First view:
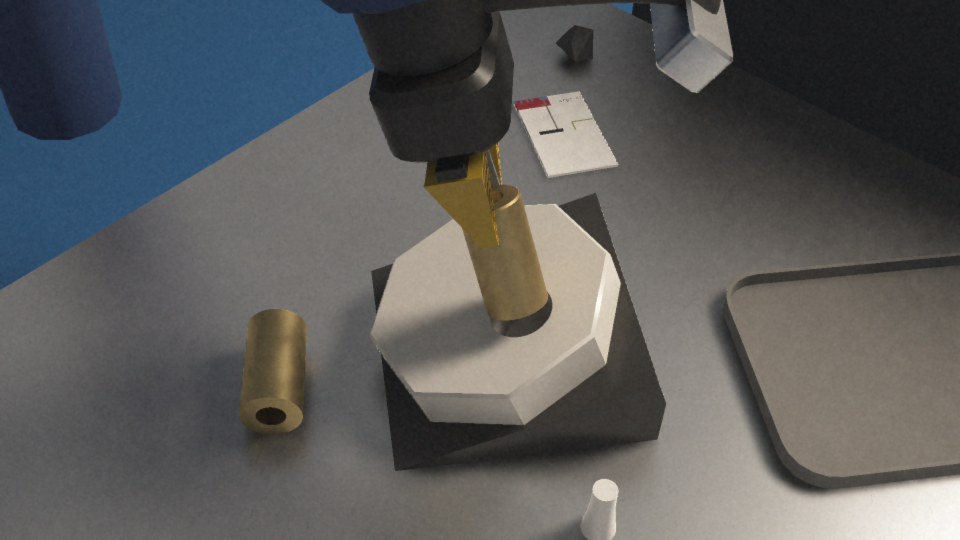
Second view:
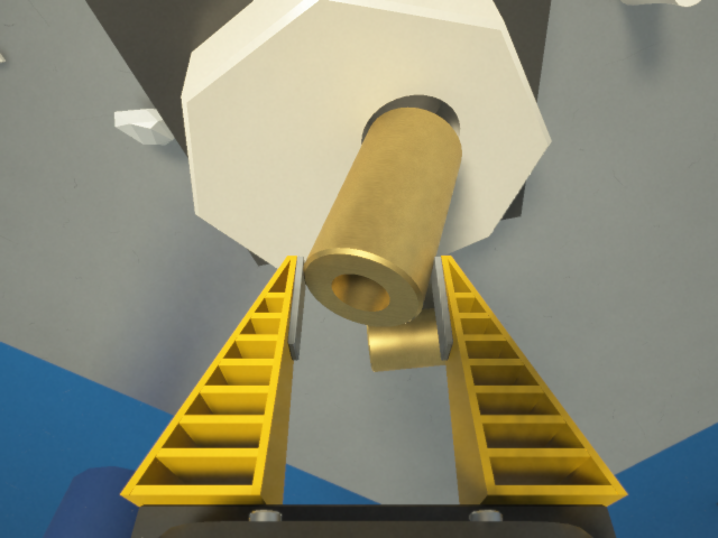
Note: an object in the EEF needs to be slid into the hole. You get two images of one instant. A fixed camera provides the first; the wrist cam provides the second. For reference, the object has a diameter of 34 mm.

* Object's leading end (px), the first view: (517, 303)
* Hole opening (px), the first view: (520, 310)
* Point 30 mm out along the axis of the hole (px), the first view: (504, 276)
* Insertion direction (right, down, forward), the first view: [0.31, 0.61, 0.73]
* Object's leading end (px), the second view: (413, 151)
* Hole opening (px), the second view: (410, 138)
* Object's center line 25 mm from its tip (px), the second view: (395, 199)
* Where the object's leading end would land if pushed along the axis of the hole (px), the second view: (410, 139)
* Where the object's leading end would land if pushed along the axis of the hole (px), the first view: (520, 310)

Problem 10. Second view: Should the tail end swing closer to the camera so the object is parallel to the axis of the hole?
No

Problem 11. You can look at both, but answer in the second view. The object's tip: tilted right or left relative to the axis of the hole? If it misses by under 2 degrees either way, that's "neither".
Right
